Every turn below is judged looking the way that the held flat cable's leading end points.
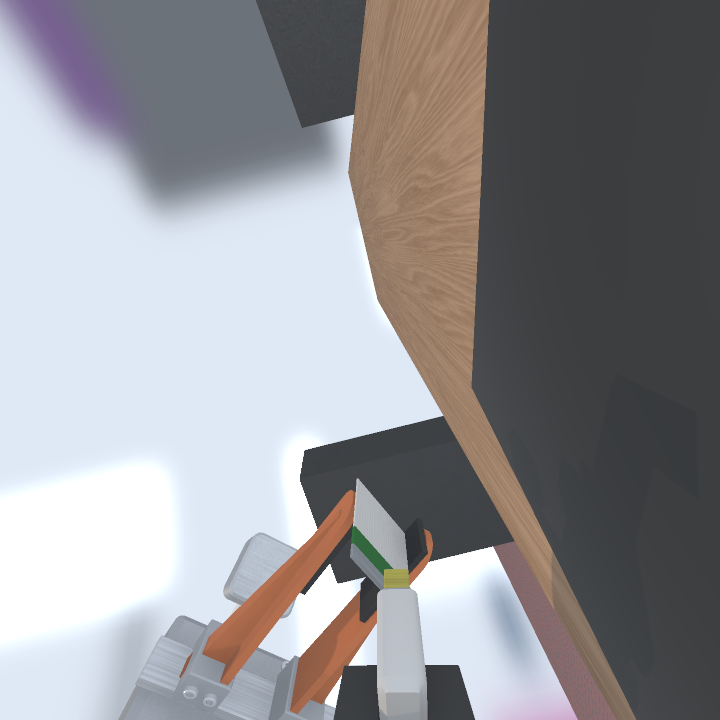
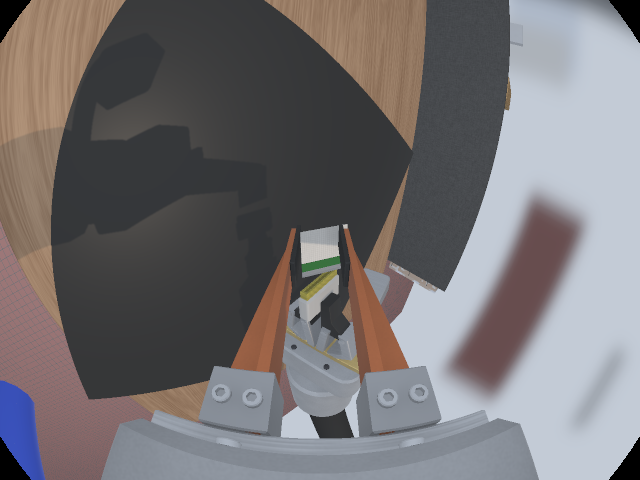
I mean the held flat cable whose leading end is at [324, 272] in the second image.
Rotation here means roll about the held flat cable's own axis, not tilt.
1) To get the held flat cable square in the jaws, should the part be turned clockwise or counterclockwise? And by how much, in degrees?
22 degrees clockwise
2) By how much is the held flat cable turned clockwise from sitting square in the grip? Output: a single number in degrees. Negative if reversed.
-22
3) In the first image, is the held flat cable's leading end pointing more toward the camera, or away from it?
Toward
